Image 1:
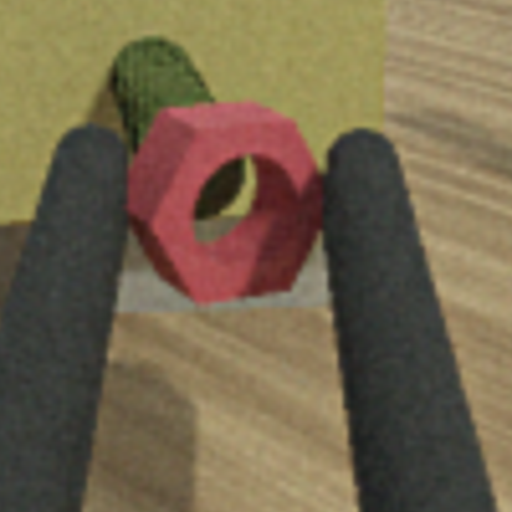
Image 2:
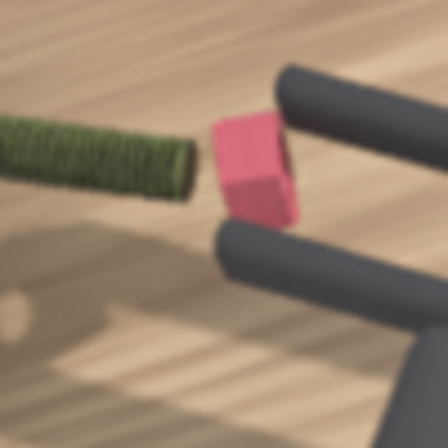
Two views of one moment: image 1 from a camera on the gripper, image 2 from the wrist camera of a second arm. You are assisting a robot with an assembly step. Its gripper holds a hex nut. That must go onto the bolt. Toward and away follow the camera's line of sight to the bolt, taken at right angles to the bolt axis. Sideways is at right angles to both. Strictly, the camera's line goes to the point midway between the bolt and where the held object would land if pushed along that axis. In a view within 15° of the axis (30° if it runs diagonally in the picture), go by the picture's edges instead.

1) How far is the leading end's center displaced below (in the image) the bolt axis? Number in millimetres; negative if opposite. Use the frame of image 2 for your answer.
+0.1
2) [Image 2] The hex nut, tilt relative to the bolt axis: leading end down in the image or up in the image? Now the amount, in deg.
down, 17 deg
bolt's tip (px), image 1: (197,172)
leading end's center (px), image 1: (204,189)
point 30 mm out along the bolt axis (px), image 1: (246,275)
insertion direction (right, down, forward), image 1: [-0.14, -0.28, 0.95]
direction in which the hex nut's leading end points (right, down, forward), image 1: [-0.44, -0.24, 0.86]
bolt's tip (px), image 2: (189,172)
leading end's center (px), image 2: (226,177)
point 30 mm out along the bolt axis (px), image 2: (399,199)
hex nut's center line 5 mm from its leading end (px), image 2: (261,171)
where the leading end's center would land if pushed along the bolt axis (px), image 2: (189,172)
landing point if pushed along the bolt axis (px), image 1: (196,173)
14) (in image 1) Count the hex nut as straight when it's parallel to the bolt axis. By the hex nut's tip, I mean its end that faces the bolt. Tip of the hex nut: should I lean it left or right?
Right.
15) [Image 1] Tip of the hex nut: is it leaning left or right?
Left.
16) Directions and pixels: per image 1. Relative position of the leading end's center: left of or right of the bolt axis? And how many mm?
left, 0.1 mm
